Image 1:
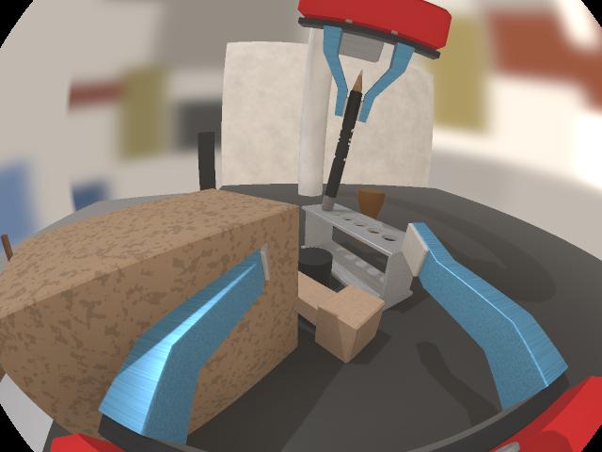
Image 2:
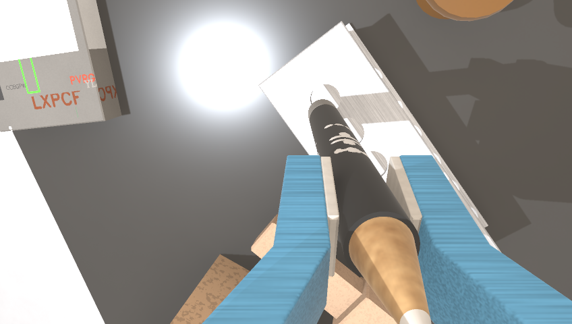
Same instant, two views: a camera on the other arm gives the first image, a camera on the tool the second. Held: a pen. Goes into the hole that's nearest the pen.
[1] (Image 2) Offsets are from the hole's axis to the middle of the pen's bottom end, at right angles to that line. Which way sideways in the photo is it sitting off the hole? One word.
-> left

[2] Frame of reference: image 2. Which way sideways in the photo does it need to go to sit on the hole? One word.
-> right

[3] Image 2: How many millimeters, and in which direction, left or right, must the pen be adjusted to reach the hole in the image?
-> 0.9 mm, right

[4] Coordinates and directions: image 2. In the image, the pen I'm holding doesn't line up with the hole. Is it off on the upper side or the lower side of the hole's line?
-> lower

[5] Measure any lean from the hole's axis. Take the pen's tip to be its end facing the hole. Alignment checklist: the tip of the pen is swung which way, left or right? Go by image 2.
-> left
